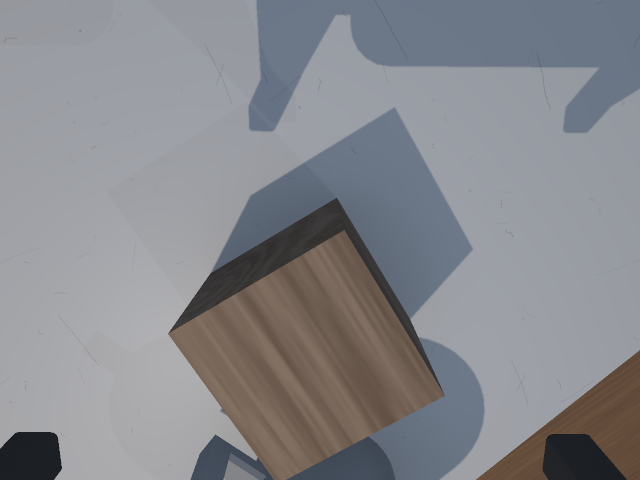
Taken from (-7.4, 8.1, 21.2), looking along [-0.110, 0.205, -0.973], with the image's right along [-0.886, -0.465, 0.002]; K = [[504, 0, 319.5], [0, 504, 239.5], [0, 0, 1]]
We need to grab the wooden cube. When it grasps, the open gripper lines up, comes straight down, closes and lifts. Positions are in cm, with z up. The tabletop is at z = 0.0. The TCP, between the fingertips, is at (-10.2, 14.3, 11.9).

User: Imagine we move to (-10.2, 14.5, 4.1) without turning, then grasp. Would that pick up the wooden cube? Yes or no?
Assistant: Yes

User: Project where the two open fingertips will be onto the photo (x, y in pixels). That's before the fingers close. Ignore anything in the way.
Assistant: (164, 316) and (445, 317)
